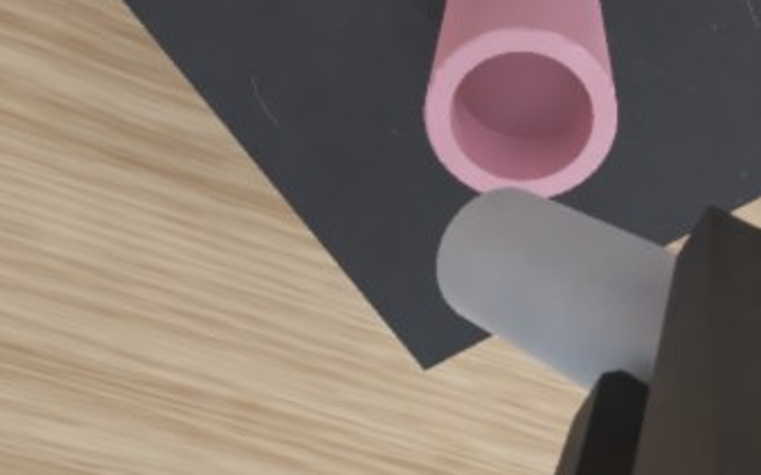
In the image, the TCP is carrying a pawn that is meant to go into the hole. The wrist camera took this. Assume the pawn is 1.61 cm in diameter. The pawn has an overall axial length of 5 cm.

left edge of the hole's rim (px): (449, 114)
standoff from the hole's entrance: 27 mm

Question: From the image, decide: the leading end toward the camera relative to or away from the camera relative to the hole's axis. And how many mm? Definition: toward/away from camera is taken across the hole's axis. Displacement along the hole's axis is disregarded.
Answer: away, 6 mm

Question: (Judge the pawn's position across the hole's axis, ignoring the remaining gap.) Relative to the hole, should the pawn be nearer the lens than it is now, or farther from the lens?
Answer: Nearer
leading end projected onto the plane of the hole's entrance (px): (503, 154)
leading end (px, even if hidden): (498, 253)

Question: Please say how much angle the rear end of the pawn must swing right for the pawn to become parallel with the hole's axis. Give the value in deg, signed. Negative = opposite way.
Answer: -32

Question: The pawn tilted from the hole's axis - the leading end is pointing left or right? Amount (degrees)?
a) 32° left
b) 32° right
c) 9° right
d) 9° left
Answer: a
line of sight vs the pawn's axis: 36°
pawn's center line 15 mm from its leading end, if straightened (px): (494, 325)
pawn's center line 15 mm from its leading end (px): (573, 291)

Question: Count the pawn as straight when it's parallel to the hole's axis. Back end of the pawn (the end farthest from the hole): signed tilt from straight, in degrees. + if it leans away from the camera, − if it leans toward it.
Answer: -12°

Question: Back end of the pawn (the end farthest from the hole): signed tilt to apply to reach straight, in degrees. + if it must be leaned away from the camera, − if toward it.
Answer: 12°
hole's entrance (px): (522, 117)

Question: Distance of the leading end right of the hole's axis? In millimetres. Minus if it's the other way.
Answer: -2

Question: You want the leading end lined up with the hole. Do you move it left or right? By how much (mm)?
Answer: right, 2 mm
